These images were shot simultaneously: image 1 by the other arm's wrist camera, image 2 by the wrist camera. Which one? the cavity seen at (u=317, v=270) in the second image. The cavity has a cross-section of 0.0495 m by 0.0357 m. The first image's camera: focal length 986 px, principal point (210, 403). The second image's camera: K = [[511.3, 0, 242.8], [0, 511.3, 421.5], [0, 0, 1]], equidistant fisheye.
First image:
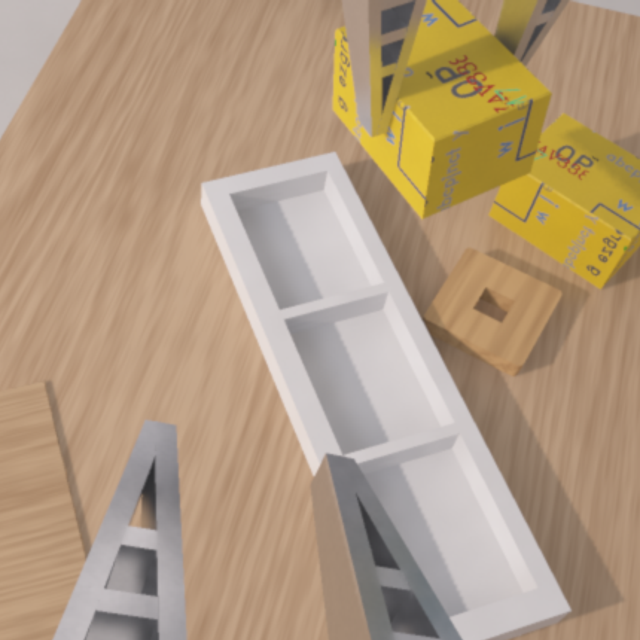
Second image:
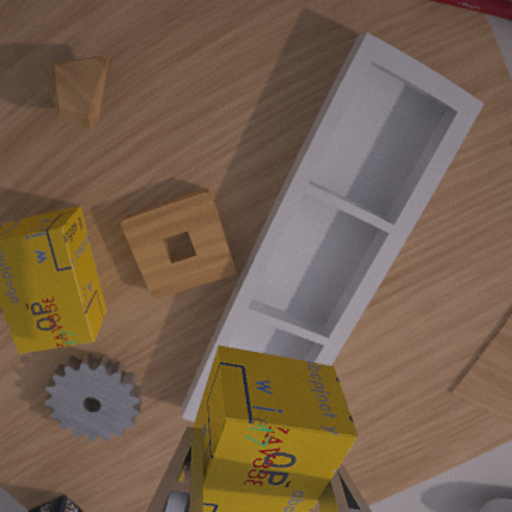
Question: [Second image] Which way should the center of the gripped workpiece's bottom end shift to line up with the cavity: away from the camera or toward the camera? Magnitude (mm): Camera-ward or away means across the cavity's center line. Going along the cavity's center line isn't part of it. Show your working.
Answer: The second image: leading end at (252, 416), cavity at (317, 270)
The first image: leading end at (427, 141), cavity at (366, 369)
Let g be the gap along the axis, d the offset away from the second image's camera, and s the offset to the right in the second image
s ≈ -31.9 mm
In the second image it looks 30.4 mm out along the axis: 0.42 g + 0.89 d + 0.18 s = 30.4
In the first image it looks -2.6 mm across the axis (right is positive): -0.97 d - 0.26 s = -2.6
Solving: g = 62.3 mm, d = 11.2 mm
Answer: 11.2 mm toward
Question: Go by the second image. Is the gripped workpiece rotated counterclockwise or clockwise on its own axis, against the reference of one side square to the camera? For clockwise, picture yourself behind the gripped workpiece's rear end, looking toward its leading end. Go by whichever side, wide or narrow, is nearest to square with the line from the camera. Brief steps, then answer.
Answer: Across its leading end, its midline runs from (199, 409) to (302, 424)
Square to the camera, that would run from (199, 424) to (305, 408)
So it's rolled about 23° clockwise
Answer: clockwise
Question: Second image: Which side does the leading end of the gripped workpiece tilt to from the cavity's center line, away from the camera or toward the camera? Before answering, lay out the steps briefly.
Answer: If it were straight, the gripped workpiece would be seen about 39° from end-on
It's seen about 45° from end-on
Its rear end leans 45 - 39 = 6° away from the camera, so its leading end points toward the camera
Answer: toward
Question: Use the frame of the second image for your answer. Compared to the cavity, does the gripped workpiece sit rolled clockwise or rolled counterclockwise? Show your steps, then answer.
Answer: Across its leading end, its midline runs from (199, 409) to (302, 424)
Matched to the cavity, that would run from (201, 404) to (299, 428)
So it's rolled about 7° counterclockwise
Answer: counterclockwise
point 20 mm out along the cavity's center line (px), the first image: (378, 333)
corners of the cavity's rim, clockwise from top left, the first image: (283, 319), (388, 291), (454, 422), (342, 455)
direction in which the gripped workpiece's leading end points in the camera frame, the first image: [0.08, 0.52, 0.85]
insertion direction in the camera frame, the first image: [-0.02, 0.49, 0.87]
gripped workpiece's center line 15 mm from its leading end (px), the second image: (258, 456)
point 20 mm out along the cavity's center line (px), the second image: (327, 292)
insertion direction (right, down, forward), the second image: [-0.04, -0.63, 0.77]
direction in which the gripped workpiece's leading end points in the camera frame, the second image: [-0.09, -0.70, 0.70]
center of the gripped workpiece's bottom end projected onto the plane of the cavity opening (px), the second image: (242, 315)
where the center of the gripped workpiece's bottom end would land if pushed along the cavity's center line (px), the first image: (385, 282)
